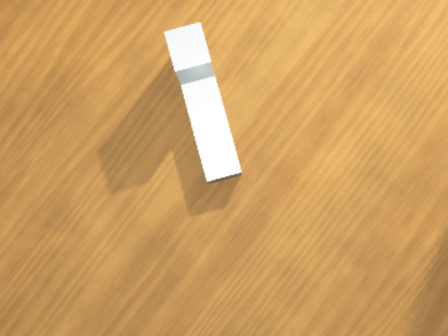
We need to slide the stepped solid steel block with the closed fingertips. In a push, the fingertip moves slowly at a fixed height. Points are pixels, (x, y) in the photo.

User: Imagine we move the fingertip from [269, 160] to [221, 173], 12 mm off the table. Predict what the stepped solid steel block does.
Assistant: It slides, and turns clockwise by about 15° (seen from above).
